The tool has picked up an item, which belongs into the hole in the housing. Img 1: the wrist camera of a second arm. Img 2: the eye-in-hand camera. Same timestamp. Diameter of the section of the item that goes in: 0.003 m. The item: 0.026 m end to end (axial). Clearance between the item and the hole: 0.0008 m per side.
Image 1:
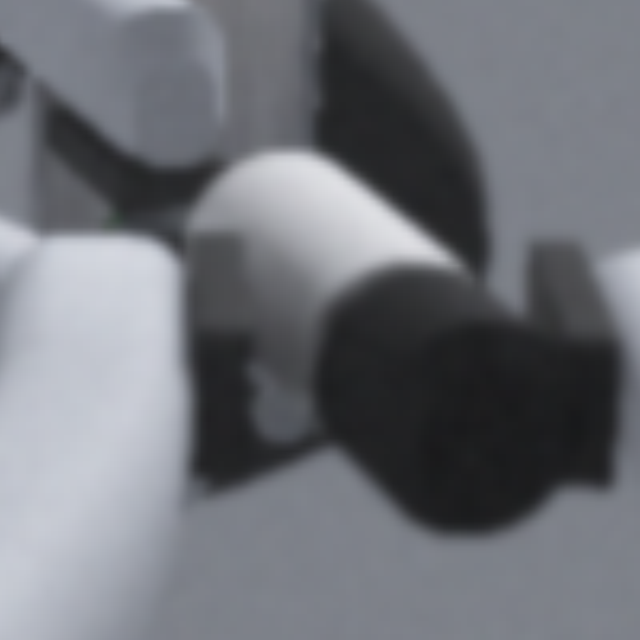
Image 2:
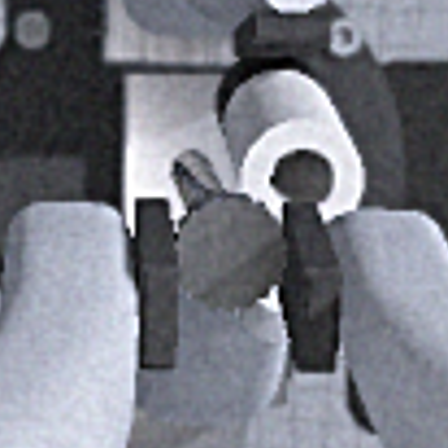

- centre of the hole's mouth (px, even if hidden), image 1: (278, 248)
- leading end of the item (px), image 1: (286, 414)
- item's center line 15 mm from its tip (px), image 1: (211, 313)
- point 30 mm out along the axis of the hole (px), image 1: (117, 101)
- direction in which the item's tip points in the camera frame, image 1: [0.21, 0.33, -0.92]
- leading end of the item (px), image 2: (190, 168)
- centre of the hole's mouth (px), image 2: (301, 180)
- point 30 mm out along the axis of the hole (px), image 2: (353, 301)
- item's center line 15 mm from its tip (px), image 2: (211, 214)
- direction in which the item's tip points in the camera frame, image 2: [-0.05, -0.28, 0.96]
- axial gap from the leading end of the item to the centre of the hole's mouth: 0.2 mm
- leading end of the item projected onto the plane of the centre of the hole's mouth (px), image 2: (190, 168)
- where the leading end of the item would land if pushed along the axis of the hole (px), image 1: (287, 415)
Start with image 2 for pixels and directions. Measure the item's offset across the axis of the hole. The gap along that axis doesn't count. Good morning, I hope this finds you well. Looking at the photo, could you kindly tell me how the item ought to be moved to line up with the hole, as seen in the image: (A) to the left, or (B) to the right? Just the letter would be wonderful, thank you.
B
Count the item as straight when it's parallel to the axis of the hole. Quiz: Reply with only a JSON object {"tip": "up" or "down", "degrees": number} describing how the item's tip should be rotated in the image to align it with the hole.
{"tip": "up", "degrees": 2}
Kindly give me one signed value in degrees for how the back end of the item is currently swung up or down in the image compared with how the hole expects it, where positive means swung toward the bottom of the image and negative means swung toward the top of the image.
-2°
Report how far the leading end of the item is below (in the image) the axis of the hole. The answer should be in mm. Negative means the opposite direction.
-0.9
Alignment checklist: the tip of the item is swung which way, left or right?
left
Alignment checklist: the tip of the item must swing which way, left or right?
right
